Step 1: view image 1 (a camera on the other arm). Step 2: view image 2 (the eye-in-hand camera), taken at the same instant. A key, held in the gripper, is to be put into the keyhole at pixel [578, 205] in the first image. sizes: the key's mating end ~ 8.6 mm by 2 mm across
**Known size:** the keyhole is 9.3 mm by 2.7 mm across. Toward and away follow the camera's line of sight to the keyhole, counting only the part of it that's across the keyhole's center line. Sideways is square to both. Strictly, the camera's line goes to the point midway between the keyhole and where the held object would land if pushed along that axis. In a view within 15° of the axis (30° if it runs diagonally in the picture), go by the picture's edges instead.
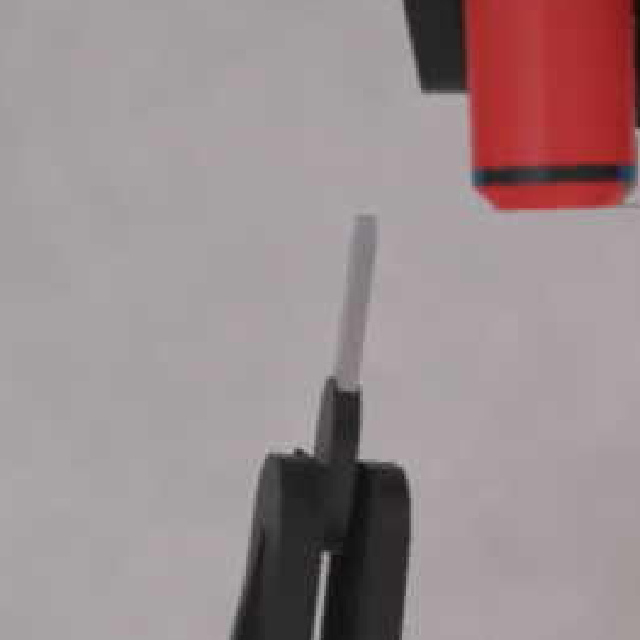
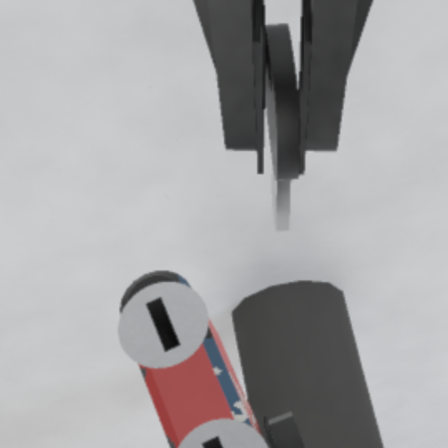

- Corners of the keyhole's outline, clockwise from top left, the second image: (145, 303), (161, 296), (181, 345), (165, 352)
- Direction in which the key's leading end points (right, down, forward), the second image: [0.00, 0.49, 0.87]
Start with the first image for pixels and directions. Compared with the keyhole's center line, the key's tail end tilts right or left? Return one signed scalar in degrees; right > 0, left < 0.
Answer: -11
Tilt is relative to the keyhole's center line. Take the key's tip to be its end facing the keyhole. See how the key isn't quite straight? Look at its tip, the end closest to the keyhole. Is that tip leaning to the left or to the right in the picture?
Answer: Right
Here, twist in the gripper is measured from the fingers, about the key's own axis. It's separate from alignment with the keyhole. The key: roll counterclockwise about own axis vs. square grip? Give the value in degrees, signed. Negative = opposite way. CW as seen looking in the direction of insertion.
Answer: 7
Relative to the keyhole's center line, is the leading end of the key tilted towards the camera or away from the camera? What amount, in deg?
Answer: Towards, 1°
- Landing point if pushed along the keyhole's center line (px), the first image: (367, 211)
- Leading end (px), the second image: (280, 218)
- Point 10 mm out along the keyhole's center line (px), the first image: (581, 302)
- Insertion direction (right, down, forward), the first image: [-0.03, -0.99, -0.12]
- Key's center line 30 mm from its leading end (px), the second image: (281, 92)
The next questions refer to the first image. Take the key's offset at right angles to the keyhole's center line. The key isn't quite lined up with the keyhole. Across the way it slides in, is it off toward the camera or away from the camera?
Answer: away
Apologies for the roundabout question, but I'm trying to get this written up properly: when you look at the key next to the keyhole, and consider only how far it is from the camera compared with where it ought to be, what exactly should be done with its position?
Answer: Move it closer to the camera
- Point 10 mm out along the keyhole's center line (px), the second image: (144, 297)
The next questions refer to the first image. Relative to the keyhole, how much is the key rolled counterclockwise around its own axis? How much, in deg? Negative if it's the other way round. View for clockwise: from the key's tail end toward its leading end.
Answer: -17
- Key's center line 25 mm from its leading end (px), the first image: (336, 437)
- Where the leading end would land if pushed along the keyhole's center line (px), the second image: (280, 220)
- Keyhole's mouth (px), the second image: (163, 324)
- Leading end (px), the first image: (367, 215)
